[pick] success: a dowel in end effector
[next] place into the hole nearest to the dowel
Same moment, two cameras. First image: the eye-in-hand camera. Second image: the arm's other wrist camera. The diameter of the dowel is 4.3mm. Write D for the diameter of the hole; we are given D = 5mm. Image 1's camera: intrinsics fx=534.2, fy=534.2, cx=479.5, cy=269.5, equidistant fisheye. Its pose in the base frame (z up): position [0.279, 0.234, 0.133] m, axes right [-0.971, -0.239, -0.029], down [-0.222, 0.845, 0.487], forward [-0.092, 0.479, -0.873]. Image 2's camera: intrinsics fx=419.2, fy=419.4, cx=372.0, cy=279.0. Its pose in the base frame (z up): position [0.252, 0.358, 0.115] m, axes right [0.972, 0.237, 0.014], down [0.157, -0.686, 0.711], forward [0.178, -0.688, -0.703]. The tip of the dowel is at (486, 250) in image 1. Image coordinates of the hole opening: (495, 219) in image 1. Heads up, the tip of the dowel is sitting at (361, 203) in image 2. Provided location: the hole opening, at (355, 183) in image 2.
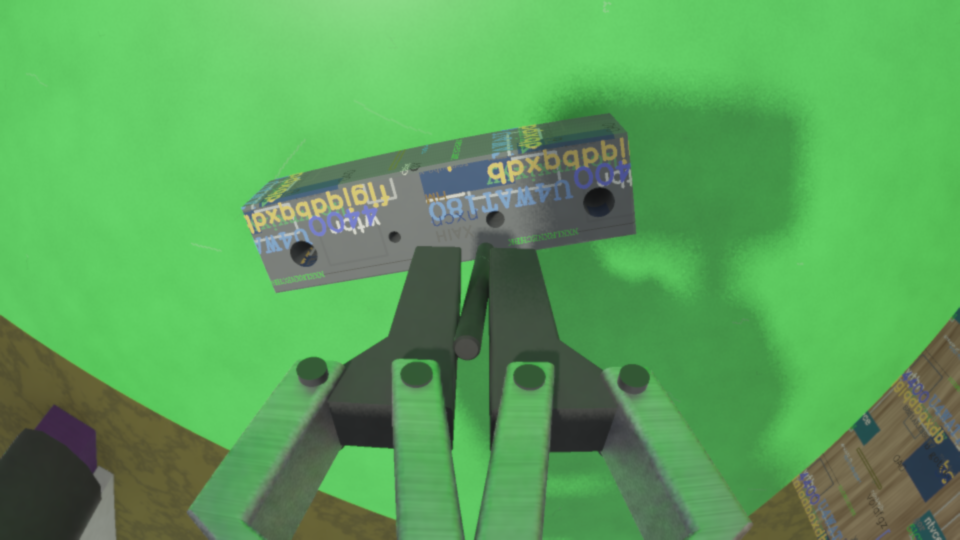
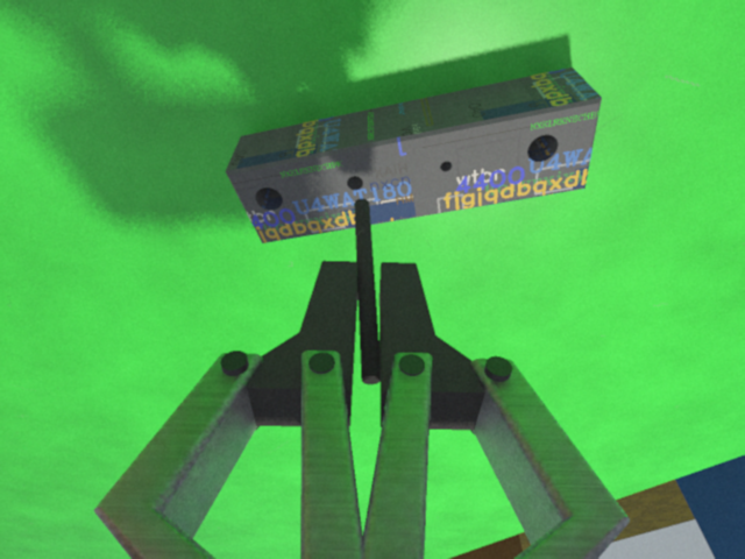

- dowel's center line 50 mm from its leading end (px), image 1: (467, 344)
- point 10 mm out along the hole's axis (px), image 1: (495, 235)
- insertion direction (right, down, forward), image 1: [0.03, -0.49, 0.87]
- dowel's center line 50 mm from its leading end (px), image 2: (371, 374)
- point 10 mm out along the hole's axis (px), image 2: (354, 202)
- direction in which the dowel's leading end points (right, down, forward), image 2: [-0.05, -0.82, 0.56]
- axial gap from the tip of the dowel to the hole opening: 0.014 m
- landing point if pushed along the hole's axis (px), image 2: (361, 176)
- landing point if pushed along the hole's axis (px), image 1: (487, 227)
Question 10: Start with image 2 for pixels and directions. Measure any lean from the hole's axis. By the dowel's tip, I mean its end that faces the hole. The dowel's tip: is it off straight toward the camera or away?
Toward, by 10°.
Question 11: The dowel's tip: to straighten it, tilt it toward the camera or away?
Away, by 10°.
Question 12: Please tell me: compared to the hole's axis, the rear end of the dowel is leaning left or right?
right
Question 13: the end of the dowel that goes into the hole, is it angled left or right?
left
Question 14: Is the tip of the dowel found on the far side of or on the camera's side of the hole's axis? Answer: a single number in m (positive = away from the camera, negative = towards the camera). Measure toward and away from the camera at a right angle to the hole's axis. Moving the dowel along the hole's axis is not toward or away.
-0.002
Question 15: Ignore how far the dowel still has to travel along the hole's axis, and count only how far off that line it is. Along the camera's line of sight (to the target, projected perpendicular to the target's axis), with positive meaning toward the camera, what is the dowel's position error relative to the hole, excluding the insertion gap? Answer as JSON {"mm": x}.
{"mm": 2}
